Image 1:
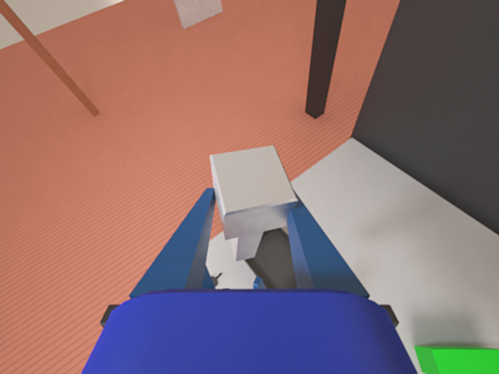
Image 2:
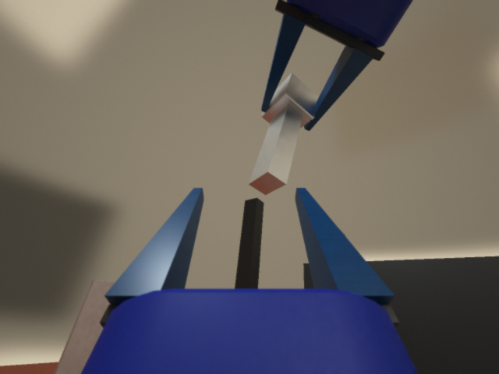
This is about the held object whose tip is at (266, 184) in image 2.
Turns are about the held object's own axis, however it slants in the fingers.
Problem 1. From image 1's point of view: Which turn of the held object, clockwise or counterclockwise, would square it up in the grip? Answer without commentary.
Clockwise
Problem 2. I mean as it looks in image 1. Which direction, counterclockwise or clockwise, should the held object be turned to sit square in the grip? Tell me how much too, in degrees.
Clockwise, 15°
